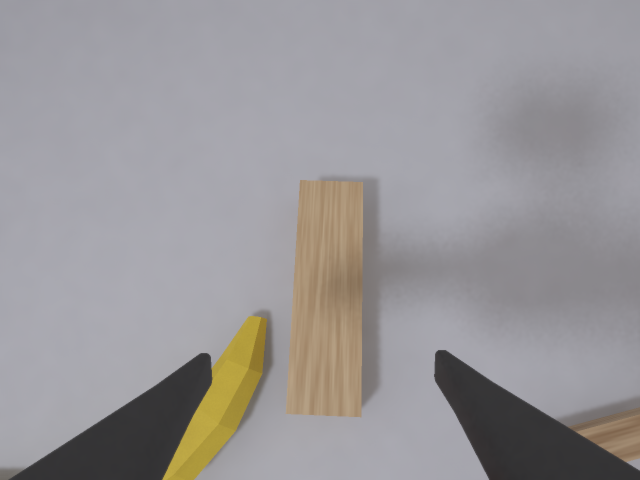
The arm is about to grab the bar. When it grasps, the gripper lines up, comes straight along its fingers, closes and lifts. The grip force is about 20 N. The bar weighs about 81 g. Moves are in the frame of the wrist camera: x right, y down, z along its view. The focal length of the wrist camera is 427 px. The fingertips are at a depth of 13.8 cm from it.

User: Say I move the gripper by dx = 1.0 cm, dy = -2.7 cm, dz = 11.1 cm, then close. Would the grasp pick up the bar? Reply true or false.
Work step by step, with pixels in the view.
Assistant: Open fingertips: (276, 264) and (400, 263)
Their height above the table: 1.7 cm
Way in: clear.
The fingers overlap it by 1.5 cm from their tips.
Width at the pads: 3.8 cm
Once gripped, the pads press on it head-on.
Weight: about 81 g
Center of mass: (327, 293)
The pads can hold that.
Answer: true
